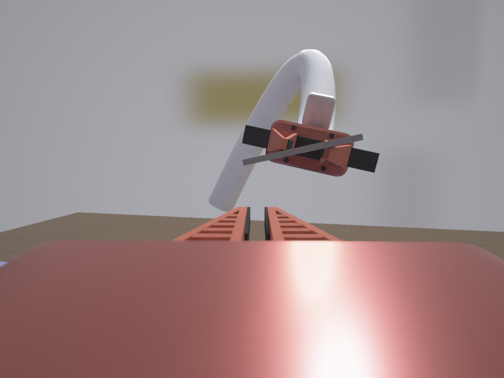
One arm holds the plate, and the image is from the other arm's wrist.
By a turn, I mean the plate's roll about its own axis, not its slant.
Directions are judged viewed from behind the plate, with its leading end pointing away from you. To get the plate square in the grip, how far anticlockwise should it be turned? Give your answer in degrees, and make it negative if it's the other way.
+25

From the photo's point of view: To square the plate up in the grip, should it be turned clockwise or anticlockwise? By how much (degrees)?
25° clockwise

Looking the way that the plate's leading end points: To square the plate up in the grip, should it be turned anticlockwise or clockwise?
Anticlockwise
